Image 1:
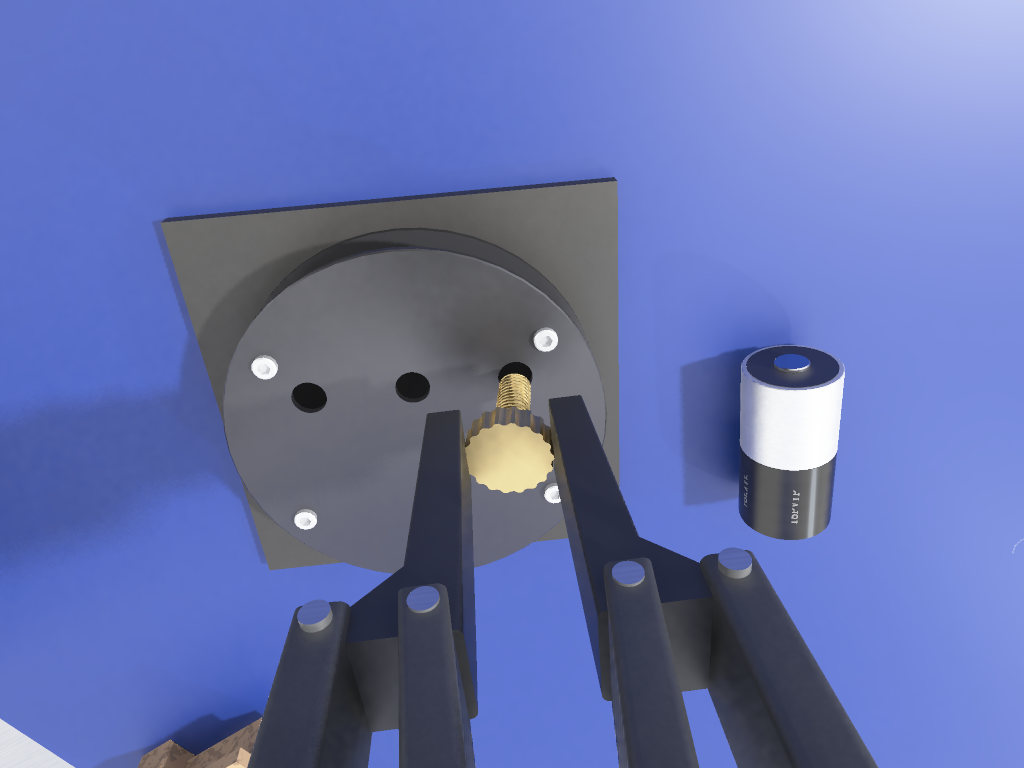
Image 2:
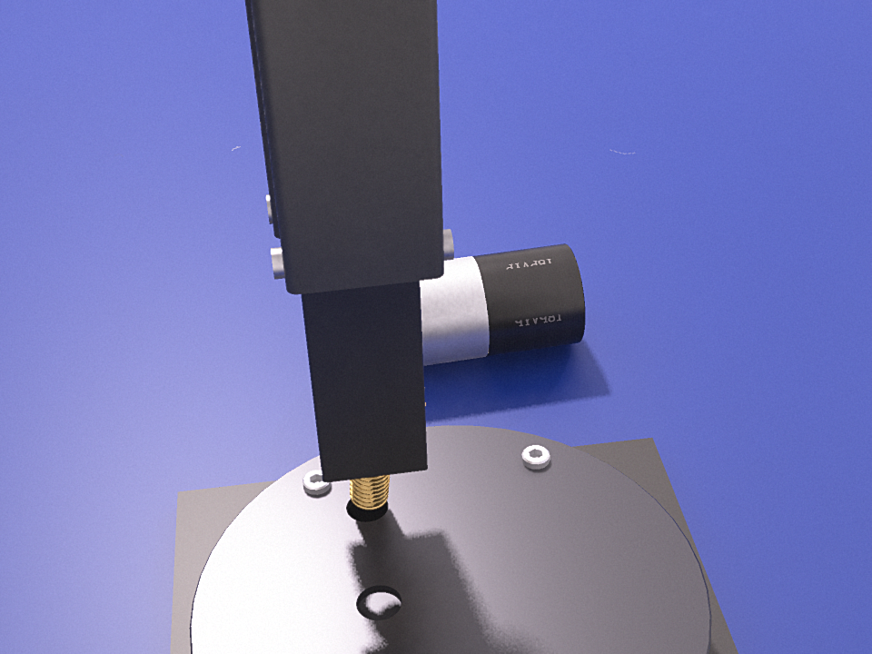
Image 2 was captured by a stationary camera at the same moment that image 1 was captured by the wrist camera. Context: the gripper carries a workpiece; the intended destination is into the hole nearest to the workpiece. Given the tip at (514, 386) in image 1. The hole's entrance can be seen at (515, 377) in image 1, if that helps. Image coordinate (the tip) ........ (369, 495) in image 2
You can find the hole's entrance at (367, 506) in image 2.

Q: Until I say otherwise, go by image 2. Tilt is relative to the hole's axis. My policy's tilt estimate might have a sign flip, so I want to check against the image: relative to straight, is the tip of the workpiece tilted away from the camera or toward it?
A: The tip is tilted away from the camera.
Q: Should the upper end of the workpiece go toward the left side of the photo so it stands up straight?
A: Yes
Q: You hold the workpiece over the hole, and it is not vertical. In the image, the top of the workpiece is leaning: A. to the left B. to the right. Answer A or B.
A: B
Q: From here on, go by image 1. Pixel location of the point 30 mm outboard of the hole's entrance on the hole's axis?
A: (525, 443)
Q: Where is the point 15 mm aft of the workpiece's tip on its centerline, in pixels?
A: (511, 423)
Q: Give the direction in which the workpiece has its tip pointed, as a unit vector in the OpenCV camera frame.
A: [0.04, -0.55, 0.83]
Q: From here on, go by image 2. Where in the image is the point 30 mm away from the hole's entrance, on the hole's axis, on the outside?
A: (356, 392)
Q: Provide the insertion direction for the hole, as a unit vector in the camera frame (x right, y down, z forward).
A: [0.04, 0.80, 0.60]
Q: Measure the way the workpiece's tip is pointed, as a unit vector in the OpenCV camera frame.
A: [-0.07, 0.73, 0.69]
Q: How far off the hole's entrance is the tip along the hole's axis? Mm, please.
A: 3.5 mm
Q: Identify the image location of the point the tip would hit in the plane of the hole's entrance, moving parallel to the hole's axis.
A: (370, 507)
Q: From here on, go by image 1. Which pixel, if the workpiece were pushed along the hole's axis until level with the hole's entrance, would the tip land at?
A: (513, 379)
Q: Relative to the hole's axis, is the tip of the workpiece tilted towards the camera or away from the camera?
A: Towards
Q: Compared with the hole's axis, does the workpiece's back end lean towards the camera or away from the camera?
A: Away
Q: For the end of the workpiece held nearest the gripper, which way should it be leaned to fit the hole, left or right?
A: right
